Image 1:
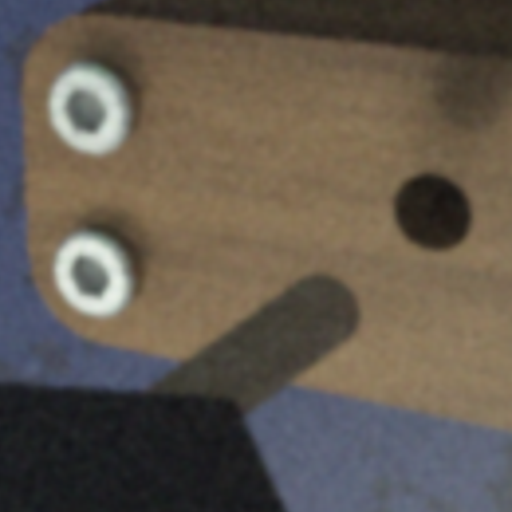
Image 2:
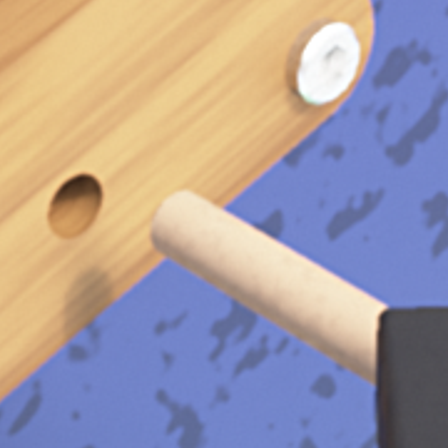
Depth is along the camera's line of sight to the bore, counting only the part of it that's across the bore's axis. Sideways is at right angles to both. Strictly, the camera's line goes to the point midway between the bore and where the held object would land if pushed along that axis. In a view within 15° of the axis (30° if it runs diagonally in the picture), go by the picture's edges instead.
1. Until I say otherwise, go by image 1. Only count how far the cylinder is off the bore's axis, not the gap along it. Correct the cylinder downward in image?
No
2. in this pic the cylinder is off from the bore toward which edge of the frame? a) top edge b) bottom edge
b
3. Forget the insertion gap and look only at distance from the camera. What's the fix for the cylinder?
Move it toward the camera.
